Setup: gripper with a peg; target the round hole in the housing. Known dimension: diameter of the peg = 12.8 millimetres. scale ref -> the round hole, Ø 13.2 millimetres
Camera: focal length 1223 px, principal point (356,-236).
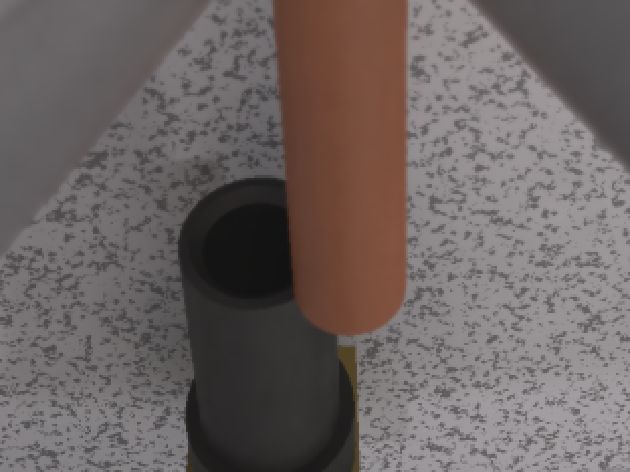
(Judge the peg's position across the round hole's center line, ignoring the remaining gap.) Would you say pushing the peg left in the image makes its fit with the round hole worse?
No
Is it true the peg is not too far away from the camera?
Yes
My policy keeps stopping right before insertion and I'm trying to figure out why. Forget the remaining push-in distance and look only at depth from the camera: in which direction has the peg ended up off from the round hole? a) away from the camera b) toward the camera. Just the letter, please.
b
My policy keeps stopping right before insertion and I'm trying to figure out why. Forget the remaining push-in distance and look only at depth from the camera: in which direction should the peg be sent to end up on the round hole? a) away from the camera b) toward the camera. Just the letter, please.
a
